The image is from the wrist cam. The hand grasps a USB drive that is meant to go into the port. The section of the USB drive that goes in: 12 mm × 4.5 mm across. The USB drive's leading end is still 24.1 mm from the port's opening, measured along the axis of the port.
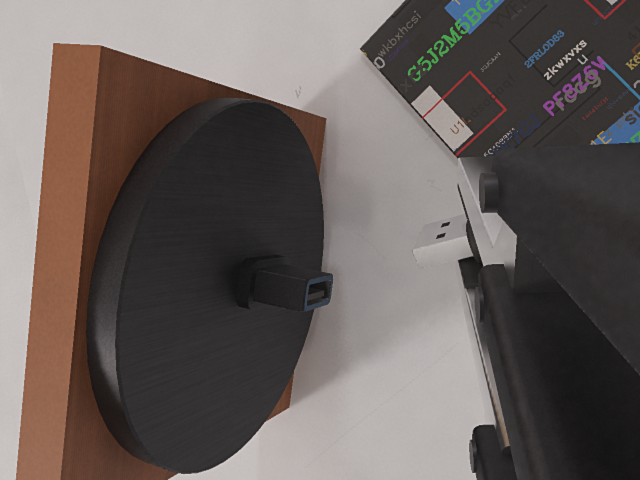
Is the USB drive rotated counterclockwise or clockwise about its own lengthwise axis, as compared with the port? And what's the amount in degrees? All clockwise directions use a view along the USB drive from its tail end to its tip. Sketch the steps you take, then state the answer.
Across its tip, its midline runs from (417, 237) to (425, 255)
Matched to the port, that would run from (418, 235) to (423, 257)
So it's rolled about 25° counterclockwise
=> counterclockwise, 25 deg
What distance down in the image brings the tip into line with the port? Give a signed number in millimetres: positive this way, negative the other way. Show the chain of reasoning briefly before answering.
Tip at (421, 246), port at (319, 292)
Gap along the axis ≈ 24.1 mm
Pushed straight in, it lands at (316, 228)
Its miss has a component of 61.9 px up in the image
Scale that way ≈ 4.41 px/mm
Offset = 61.9 / 4.41 = 14.0 mm
=> 14.0
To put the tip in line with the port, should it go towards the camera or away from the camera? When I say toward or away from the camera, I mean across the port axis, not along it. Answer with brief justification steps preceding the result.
Tip at (421, 246), port at (319, 292)
Gap along the axis ≈ 24.1 mm
Pushed straight in, it lands at (316, 228)
Its miss has a component of 14.5 px towards the camera
Scale that way ≈ 1.77 px/mm
Offset = 14.5 / 1.77 = 8.2 mm
=> away
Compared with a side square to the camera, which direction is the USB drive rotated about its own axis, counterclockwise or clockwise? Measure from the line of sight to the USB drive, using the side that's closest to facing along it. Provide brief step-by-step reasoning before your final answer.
Across its tip, its midline runs from (417, 237) to (425, 255)
Square to the camera, that would run from (418, 235) to (423, 256)
So it's rolled about 23° counterclockwise
=> counterclockwise
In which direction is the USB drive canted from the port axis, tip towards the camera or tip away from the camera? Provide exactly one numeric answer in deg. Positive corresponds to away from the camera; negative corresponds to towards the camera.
8
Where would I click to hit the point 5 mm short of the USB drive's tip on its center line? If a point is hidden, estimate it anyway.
(443, 240)
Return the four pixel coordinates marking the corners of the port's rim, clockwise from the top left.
(309, 284), (331, 279), (328, 299), (306, 306)
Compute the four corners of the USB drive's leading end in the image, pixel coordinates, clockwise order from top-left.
(423, 224), (430, 242), (419, 269), (410, 250)
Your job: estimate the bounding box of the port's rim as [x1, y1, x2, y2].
[306, 279, 331, 306]
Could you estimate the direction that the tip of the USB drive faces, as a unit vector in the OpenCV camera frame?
[-0.85, 0.24, 0.47]
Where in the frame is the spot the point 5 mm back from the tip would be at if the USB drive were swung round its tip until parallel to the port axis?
(444, 250)
